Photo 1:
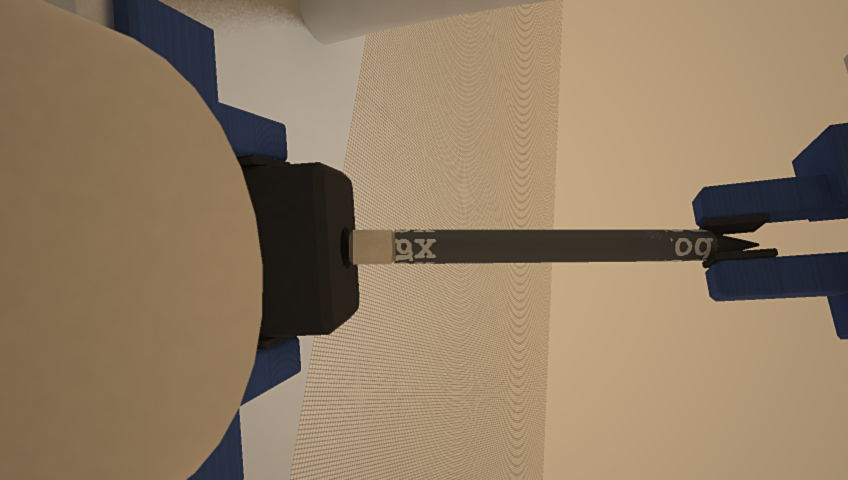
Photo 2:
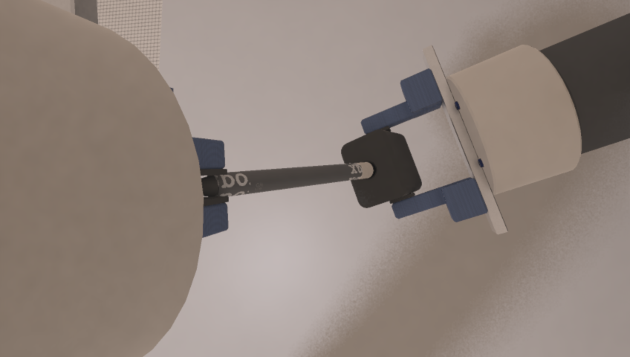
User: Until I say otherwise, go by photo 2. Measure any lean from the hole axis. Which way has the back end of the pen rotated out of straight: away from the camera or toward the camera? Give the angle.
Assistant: Away from the camera, 13°
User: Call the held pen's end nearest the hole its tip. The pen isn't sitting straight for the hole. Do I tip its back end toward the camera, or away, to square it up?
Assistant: Toward
